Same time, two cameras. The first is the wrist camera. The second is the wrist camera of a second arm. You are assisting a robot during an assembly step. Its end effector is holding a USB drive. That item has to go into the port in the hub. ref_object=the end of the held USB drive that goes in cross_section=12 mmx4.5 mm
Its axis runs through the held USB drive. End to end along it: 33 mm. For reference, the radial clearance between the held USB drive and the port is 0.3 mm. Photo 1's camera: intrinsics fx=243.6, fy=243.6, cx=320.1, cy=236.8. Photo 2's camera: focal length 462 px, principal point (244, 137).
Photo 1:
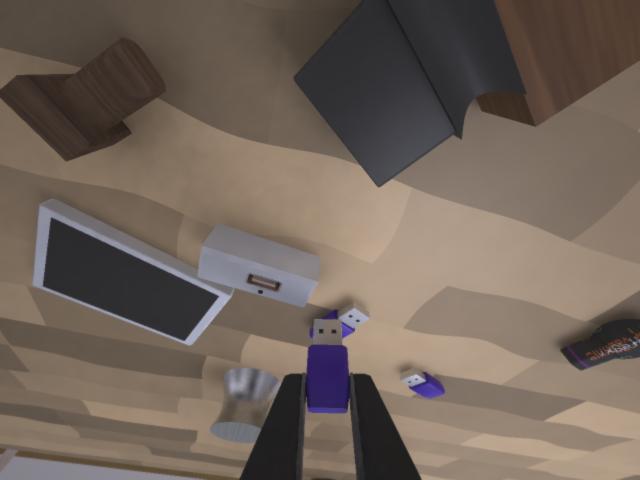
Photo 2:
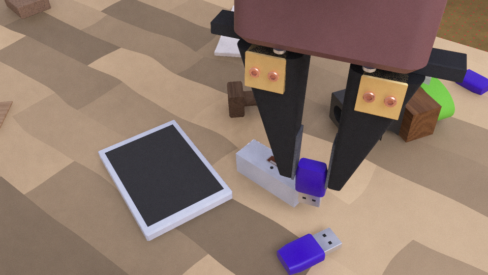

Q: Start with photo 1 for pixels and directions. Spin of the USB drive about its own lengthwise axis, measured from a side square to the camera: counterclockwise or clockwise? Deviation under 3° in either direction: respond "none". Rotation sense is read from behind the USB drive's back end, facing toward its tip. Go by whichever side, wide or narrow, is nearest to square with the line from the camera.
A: none

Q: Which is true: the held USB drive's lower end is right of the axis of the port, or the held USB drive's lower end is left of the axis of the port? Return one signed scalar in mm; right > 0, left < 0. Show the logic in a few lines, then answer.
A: Tip at (327, 321), port at (263, 282)
Gap along the axis ≈ 0.4 mm
Pushed straight in, it lands at (327, 320)
Its miss has a component of 68.5 px right
Scale that way ≈ 2.38 px/mm
Offset = 68.5 / 2.38 = 28.8 mm
Answer: 28.8

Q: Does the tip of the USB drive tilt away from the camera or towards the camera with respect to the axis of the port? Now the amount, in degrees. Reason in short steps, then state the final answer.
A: If it were straight, the USB drive would be seen about 54° from end-on
It's seen about 60° from end-on
Its back end leans 60 - 54 = 6° away from the camera, so its tip points towards the camera
Answer: 6° towards

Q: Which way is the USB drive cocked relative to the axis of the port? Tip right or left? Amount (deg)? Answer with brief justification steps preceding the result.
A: Tip at (327, 321)
30 mm back along its center line: (327, 400)
If it were straight, that would be at (326, 396)
The difference has a component of 2.7 px right
At about 2.85 px/mm, that's 2.7 / 2.85 = 0.9 mm
Its back end leans asin(0.9 / 30) = 2° that way, so its tip points left
Answer: 2° left

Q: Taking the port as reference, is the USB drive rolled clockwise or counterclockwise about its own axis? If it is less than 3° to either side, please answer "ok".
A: Counterclockwise

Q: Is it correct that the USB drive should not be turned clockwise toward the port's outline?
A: No

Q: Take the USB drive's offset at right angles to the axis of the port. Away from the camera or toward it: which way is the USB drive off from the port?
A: away

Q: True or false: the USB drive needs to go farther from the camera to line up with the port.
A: False
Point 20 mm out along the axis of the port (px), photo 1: (249, 326)
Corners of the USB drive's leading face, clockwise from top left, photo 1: (314, 318), (341, 319), (340, 324), (314, 324)
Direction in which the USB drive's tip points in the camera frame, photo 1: [0.02, -0.66, 0.75]
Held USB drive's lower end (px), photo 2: (309, 201)
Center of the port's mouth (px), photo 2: (277, 162)
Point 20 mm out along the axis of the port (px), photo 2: (277, 138)
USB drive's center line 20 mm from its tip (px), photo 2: (311, 180)
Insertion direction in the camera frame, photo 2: [0.04, 0.73, 0.68]
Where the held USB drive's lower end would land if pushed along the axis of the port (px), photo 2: (309, 202)

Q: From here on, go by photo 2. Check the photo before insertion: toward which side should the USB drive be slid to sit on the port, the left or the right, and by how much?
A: The left, 19.3 mm
